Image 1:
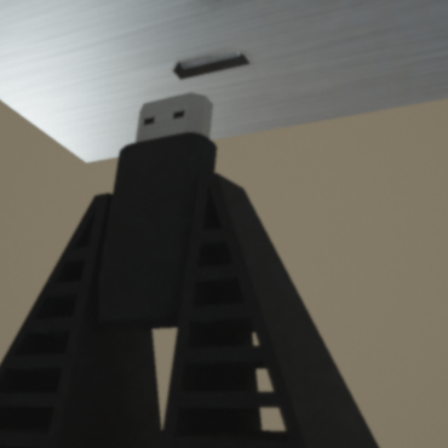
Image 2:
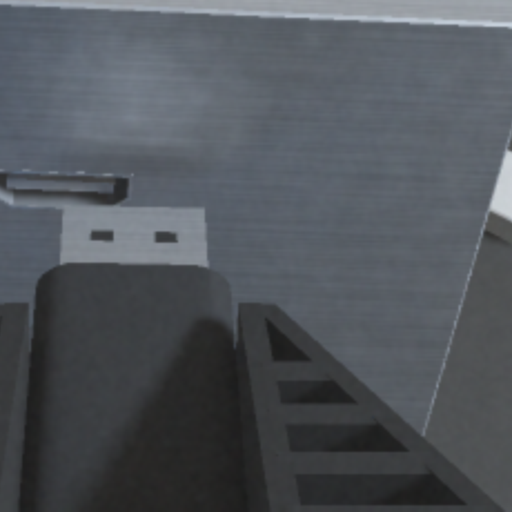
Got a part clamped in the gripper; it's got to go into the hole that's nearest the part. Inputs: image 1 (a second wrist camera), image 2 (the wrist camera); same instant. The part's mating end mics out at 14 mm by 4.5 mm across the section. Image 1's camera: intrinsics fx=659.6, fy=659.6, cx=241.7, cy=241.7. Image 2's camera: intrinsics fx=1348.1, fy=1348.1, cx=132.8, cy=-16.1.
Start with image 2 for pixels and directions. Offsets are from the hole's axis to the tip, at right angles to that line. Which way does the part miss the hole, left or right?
right
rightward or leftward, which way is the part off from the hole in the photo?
rightward
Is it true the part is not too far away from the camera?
Yes
